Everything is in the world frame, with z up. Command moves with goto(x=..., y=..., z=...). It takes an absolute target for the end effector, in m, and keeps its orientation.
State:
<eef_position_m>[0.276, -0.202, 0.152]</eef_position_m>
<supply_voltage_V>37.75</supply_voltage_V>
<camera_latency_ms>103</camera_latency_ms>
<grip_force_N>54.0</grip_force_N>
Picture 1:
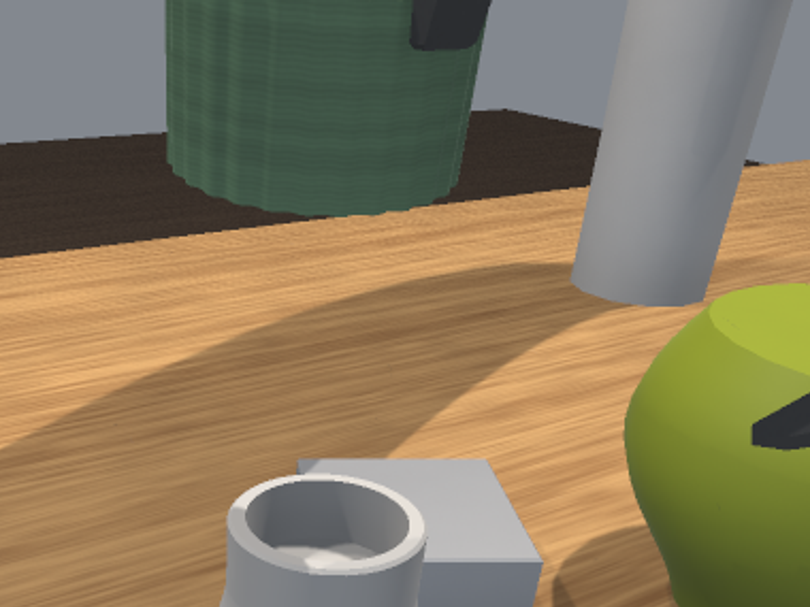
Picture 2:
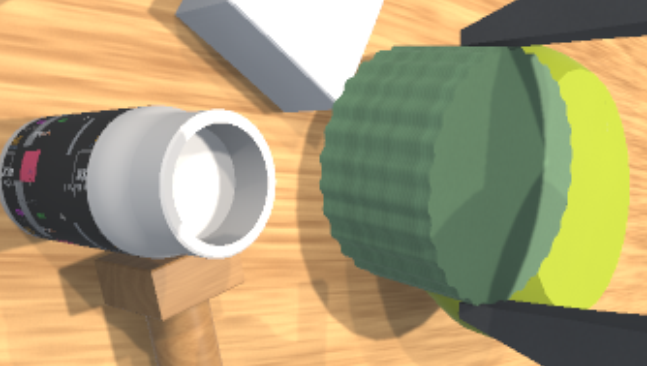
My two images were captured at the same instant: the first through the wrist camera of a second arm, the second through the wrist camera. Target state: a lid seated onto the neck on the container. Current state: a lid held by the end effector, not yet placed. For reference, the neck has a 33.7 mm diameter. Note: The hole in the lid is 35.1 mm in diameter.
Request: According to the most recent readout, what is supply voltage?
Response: 37.75 V
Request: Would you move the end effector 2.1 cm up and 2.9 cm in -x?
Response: goto(x=0.247, y=-0.202, z=0.173)
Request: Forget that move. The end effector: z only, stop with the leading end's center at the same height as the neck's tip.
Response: goto(x=0.276, y=-0.202, z=0.098)
